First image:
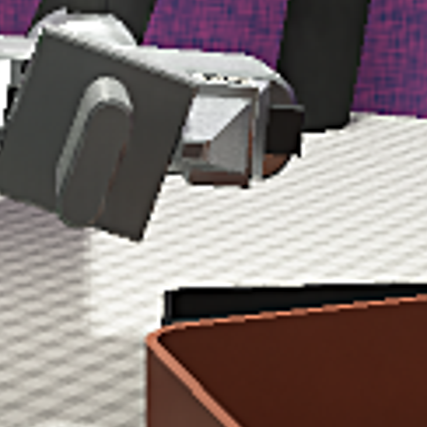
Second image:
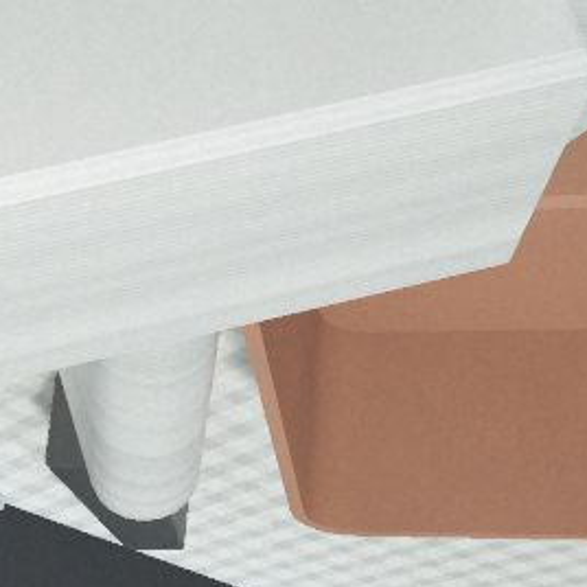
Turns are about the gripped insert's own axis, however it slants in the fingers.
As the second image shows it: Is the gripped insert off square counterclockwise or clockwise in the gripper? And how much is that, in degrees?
Counterclockwise, 15.2°
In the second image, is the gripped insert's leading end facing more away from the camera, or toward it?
Away
